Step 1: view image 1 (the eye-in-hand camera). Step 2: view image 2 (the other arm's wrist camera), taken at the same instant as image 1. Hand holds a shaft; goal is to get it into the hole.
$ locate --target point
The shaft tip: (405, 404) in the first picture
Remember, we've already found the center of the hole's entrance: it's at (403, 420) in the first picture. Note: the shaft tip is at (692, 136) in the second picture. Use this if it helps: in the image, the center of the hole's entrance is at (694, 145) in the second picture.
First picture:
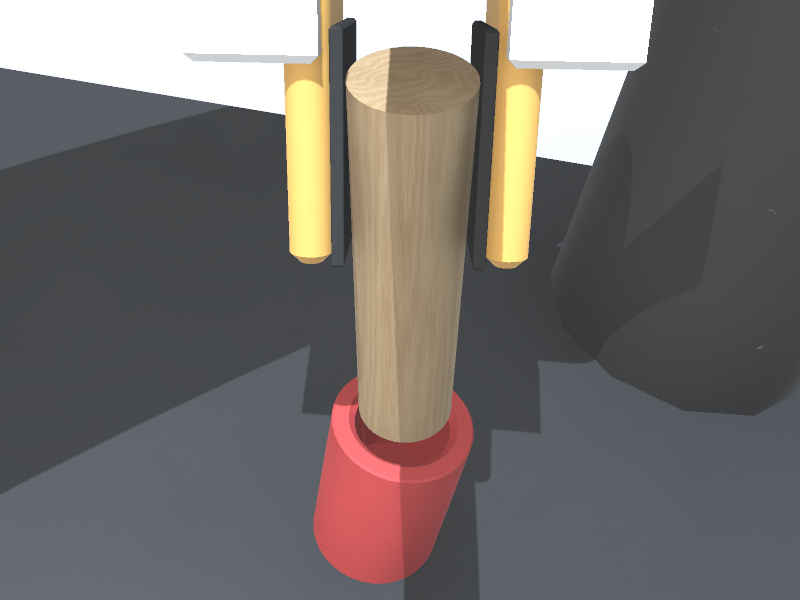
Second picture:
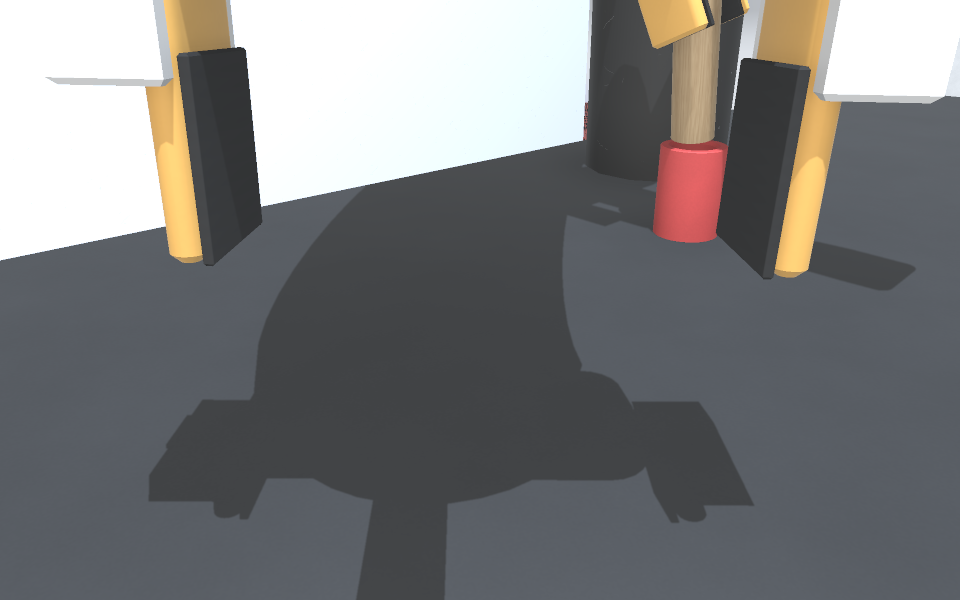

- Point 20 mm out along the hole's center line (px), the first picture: (423, 347)
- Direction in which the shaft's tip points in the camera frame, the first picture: [-0.01, 0.71, 0.70]
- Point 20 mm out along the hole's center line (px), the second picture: (700, 94)
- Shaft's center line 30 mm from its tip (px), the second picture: (695, 60)
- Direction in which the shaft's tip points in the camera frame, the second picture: [0.11, 0.85, 0.51]
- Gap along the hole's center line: 3.2 mm
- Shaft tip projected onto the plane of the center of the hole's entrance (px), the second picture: (691, 144)
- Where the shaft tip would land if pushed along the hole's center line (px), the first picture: (402, 415)
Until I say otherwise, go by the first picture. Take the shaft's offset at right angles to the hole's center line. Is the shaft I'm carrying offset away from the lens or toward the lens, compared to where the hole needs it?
It's offset away from the lens.
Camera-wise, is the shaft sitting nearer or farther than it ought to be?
farther
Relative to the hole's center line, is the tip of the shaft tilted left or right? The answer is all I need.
Right
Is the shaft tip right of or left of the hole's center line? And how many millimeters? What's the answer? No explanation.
Left, 0.6 mm
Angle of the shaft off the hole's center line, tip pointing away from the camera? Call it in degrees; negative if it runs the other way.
3.0
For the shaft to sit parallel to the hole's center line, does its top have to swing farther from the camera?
Yes
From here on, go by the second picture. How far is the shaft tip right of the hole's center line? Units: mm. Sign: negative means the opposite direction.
-1.2
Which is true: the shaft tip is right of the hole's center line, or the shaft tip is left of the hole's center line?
Left
